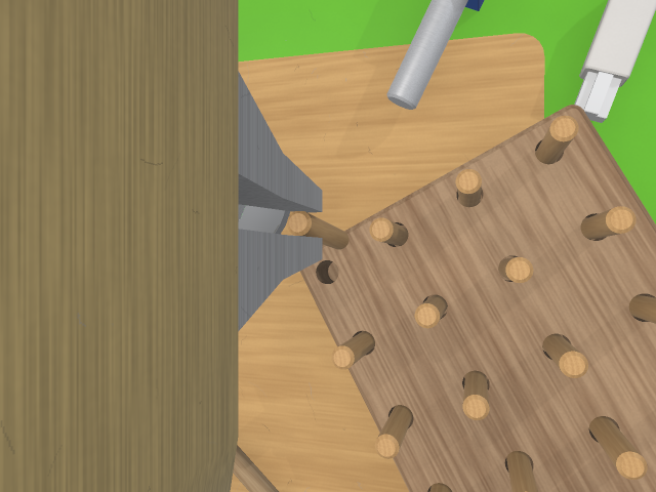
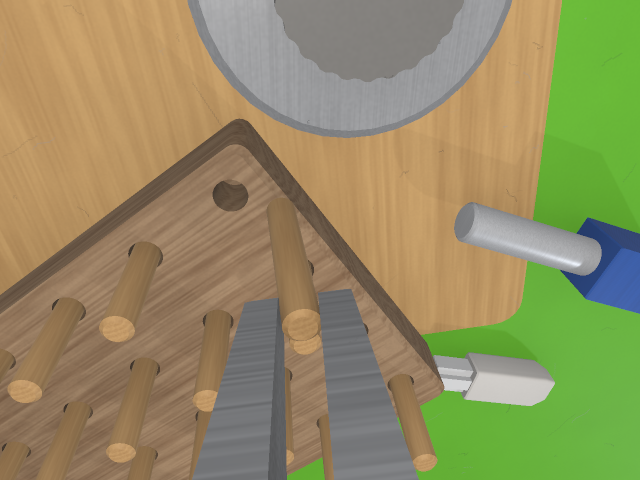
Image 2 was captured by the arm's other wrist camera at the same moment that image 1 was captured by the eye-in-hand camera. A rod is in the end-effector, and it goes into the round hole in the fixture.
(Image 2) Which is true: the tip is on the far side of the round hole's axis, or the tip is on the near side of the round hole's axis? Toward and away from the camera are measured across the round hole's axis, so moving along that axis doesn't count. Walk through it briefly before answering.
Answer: Image 2: tip at (280, 208), round hole at (230, 195)
Image 1: tip at (339, 239), round hole at (327, 272)
Let g be the gap along the axis, d the offset away from image 2's camera, and s the offset to the right in image 2
s ≈ 13.2 mm
In image 2 it looks 1.4 mm out along the axis: 0.44 g + 0.89 d - 0.1 s = 1.4
In image 1 it looks -5.6 mm out along the axis: 0.28 g - 0.92 d - 0.28 s = -5.6
Solving: g = 1.2 mm, d = 2.4 mm
So: far side

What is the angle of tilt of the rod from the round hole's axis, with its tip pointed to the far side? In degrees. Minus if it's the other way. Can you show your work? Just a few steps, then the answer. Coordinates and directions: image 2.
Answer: Tip at (280, 208)
30 mm back along its center line: (292, 271)
If it were straight, that would be at (283, 272)
The difference has a component of 0.9 px to the near side
At about 3.87 px/mm, that's 0.9 / 3.87 = 0.2 mm
Its tail end leans asin(0.2 / 30) = 0° that way
So: 0

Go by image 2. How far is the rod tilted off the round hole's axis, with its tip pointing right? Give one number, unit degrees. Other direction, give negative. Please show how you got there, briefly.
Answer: Tip at (280, 208)
30 mm back along its center line: (292, 271)
If it were straight, that would be at (283, 272)
The difference has a component of 8.5 px right
At about 4.66 px/mm, that's 8.5 / 4.66 = 1.8 mm
Its tail end leans asin(1.8 / 30) = 3° that way, so its tip points left
So: -3

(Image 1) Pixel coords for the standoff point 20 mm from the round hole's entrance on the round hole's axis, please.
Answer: (311, 273)

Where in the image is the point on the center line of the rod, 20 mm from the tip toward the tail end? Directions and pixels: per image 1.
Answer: (325, 233)

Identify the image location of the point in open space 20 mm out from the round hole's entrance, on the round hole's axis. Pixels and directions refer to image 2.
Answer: (225, 233)

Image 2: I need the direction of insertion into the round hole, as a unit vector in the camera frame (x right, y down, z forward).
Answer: [-0.09, -0.51, 0.86]

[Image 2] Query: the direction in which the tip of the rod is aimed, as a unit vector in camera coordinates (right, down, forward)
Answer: [-0.15, -0.50, 0.85]

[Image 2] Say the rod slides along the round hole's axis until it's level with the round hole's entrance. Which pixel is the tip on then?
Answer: (280, 206)

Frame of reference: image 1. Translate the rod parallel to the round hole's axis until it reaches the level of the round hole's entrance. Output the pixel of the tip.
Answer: (340, 240)

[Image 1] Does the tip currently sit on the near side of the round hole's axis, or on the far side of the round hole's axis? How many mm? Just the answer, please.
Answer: 4.8 mm to the near side

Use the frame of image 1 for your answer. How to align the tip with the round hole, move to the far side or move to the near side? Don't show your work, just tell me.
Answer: far side
